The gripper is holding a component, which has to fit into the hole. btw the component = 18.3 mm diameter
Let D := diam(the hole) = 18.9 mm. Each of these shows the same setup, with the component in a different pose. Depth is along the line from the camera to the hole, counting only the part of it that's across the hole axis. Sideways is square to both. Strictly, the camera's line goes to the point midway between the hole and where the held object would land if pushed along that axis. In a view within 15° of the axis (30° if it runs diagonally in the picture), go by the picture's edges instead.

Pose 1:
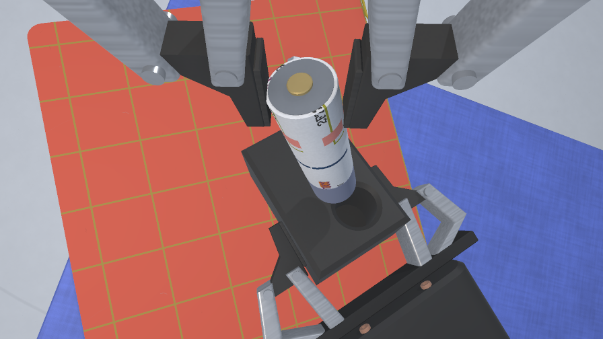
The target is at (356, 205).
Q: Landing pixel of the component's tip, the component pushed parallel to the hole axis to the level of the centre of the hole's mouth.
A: (331, 192)

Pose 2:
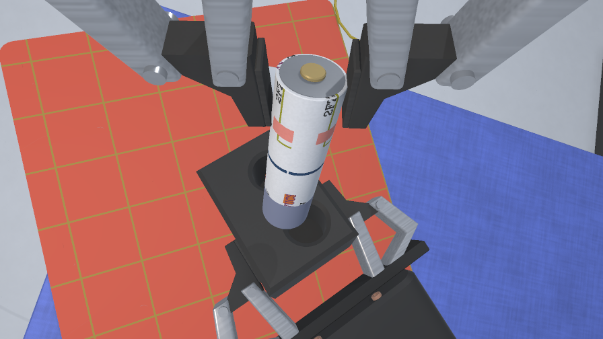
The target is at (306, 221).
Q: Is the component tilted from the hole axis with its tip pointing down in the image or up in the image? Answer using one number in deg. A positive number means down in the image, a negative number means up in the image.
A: 14.2
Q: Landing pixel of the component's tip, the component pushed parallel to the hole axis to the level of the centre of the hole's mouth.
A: (287, 222)
